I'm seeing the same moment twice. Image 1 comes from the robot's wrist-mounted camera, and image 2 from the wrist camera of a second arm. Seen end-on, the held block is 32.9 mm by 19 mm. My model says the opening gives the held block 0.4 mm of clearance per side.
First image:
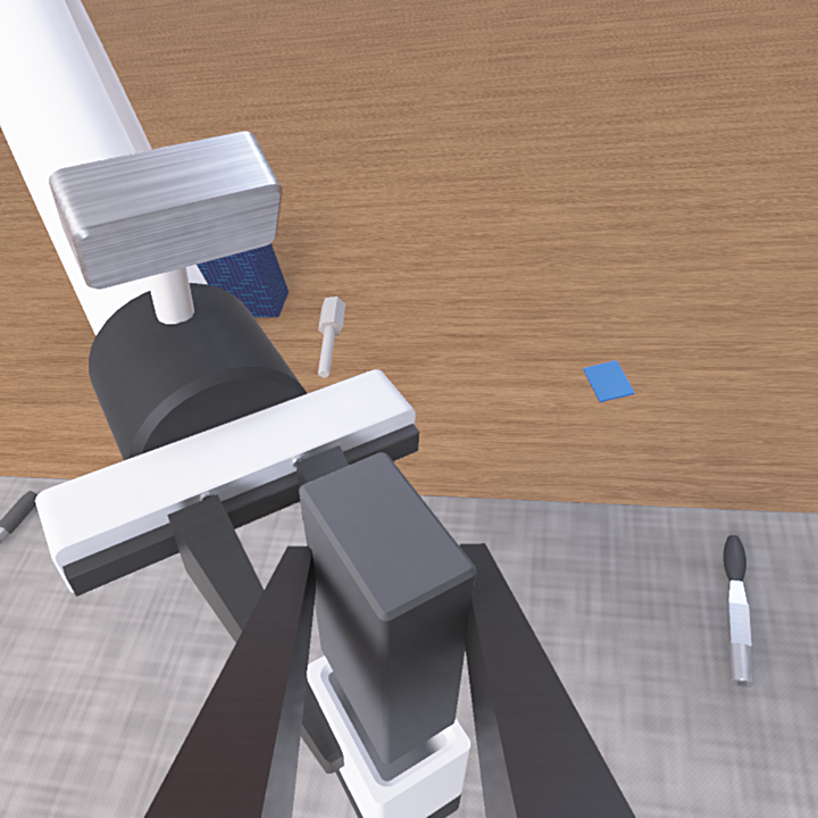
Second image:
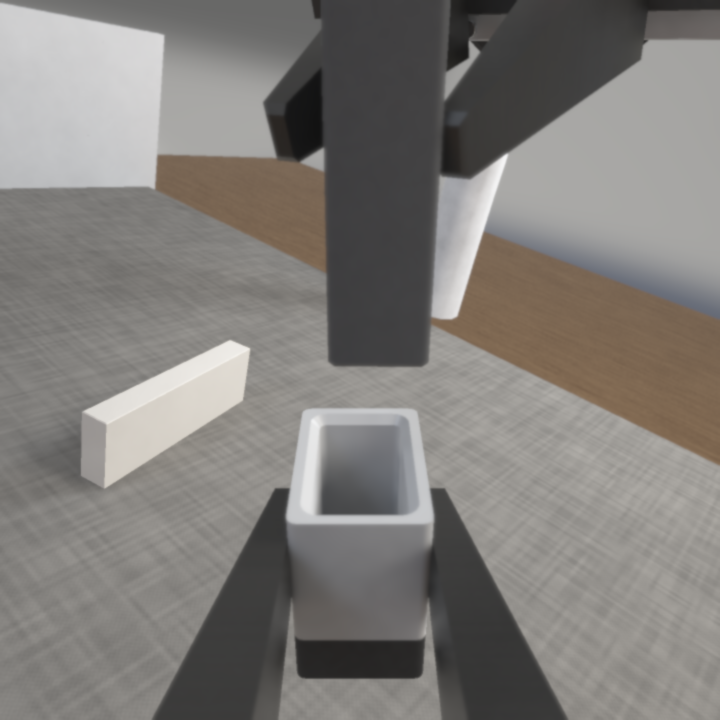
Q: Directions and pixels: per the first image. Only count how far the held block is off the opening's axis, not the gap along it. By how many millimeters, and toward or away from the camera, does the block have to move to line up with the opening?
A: 7.4 mm away from the camera.
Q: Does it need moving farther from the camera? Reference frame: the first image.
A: Yes.
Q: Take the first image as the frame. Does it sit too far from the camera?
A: No.
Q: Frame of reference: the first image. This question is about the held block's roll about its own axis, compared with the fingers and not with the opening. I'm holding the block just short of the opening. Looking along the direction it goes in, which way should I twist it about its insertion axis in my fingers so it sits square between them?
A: Clockwise
